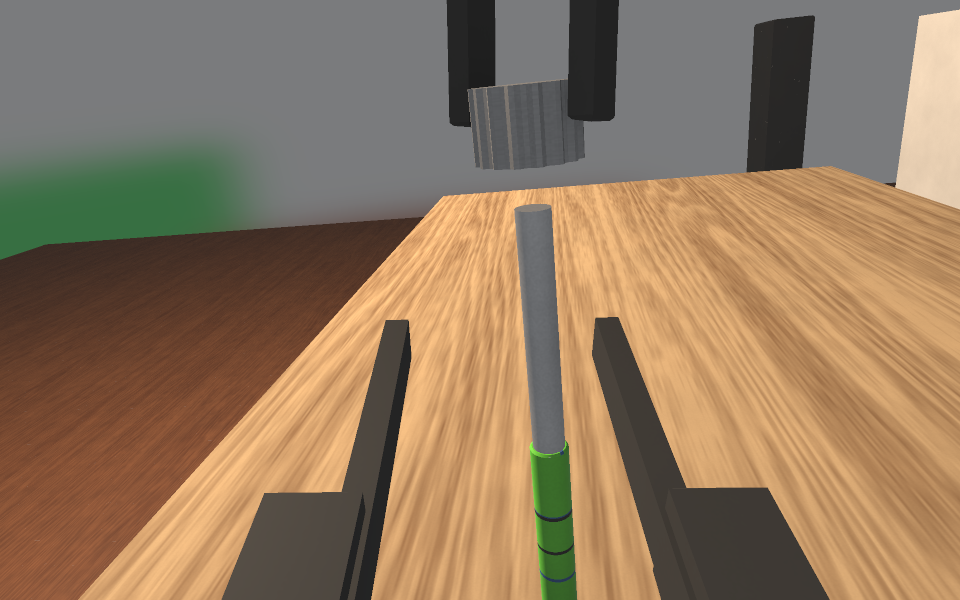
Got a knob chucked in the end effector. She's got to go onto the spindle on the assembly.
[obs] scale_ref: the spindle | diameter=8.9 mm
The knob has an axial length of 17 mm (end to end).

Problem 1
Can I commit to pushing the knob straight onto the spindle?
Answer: Yes. It's lined up and straight, so push it straight on.
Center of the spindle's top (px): [532, 207]
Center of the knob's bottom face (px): [529, 160]
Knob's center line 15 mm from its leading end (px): [524, 92]
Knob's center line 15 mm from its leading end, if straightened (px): [524, 92]
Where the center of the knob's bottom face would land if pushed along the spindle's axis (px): [532, 207]
